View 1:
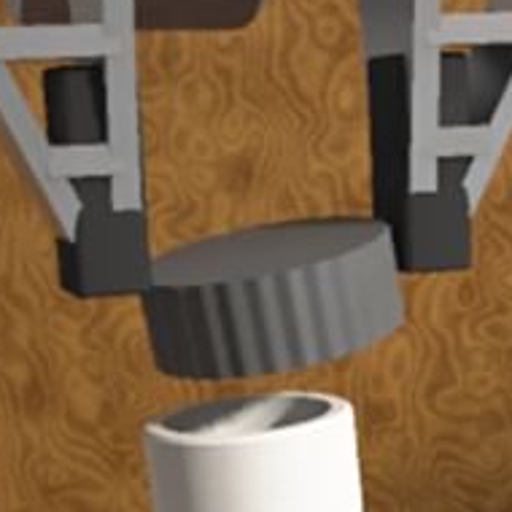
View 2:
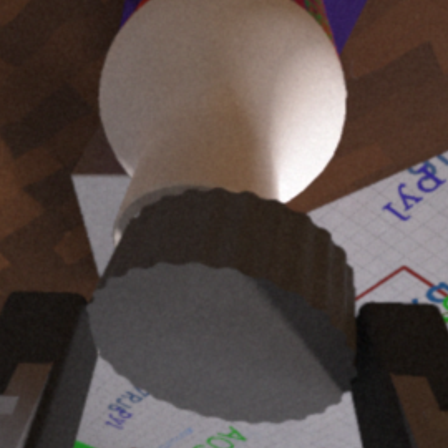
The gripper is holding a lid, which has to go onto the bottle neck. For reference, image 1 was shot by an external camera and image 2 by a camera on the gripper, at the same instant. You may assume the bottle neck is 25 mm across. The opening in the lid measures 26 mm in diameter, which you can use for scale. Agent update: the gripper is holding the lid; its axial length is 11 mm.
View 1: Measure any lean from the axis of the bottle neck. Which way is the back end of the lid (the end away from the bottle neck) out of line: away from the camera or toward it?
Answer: Toward it

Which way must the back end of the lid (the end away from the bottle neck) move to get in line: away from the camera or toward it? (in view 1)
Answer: Away from the camera

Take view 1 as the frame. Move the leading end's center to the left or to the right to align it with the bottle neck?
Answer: Left

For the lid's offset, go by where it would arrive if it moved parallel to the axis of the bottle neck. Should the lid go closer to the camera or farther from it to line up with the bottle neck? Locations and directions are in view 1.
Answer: Closer

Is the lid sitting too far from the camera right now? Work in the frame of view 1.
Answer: Yes

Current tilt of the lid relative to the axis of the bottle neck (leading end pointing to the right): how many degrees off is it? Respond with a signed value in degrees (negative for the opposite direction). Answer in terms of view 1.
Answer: +5

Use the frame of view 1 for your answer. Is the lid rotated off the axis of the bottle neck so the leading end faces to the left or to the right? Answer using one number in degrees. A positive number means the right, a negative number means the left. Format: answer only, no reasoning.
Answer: +5

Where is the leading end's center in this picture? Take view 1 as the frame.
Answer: (279,339)

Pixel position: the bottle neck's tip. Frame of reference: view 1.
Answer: (247,414)

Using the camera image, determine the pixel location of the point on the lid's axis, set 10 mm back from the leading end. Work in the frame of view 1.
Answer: (263,258)

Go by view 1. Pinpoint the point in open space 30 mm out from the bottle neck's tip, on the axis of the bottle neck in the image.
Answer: (217,156)

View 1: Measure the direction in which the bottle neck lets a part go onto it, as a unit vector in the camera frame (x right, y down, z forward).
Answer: [0.09, 0.94, 0.32]

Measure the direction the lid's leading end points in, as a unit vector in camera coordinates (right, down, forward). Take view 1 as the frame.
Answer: [0.18, 0.90, 0.39]

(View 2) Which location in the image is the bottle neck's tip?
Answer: (195,250)

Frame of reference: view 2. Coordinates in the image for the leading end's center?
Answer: (232,279)

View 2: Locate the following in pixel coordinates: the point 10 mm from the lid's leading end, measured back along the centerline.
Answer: (216,347)

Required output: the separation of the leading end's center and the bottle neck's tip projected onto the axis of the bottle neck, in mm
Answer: 7.8

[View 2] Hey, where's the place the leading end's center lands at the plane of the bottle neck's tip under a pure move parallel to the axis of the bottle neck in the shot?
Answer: (236,238)

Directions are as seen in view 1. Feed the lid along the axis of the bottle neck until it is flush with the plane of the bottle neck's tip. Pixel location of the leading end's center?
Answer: (286,402)

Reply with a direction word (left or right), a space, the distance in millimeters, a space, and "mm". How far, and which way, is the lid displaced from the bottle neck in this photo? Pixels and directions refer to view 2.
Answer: right 5.5 mm

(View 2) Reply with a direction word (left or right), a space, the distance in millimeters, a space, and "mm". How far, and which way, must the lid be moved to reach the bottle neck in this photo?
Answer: left 5.5 mm
